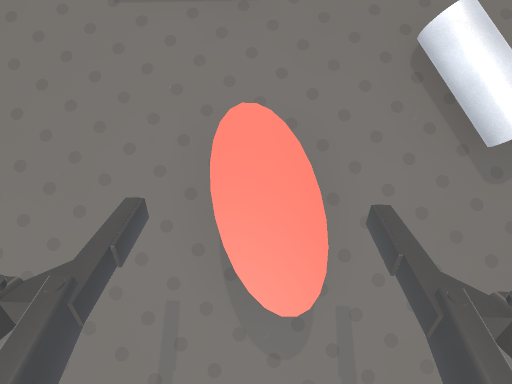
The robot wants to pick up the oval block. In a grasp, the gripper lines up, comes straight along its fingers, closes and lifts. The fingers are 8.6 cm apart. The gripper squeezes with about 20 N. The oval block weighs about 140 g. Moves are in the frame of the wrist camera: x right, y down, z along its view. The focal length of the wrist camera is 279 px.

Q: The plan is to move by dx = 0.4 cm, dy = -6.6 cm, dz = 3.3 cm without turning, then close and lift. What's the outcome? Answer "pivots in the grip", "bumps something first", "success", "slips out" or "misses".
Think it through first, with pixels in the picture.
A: Open fingertips: (180, 74) and (349, 78)
Their height above the table: 3.4 cm
Way in: clear.
Between the pads: nothing. They close 0.4 cm to the side of it.
Answer: misses

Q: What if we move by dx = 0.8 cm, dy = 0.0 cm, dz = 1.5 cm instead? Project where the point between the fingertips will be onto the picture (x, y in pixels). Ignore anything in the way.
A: (275, 208)

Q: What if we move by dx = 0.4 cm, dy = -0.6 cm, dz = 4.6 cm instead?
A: (264, 193)

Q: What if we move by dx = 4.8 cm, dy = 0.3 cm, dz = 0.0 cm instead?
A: (381, 220)

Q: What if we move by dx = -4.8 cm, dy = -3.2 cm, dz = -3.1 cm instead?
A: (84, 103)
